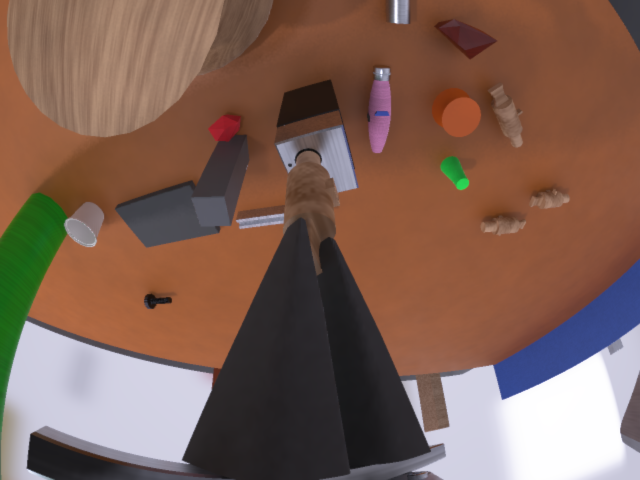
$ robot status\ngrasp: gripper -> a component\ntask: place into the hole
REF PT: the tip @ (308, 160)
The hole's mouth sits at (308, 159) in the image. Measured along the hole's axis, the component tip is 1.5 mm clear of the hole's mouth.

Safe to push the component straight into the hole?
Yes. It's lined up and straight, so guide it straight in.
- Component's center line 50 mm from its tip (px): (309, 236)
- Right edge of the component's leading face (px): (319, 160)
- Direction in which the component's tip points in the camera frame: [-0.04, -0.74, 0.67]
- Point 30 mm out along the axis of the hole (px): (308, 198)
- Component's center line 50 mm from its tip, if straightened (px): (309, 236)
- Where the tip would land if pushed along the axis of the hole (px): (308, 159)
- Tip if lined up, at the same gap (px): (308, 161)
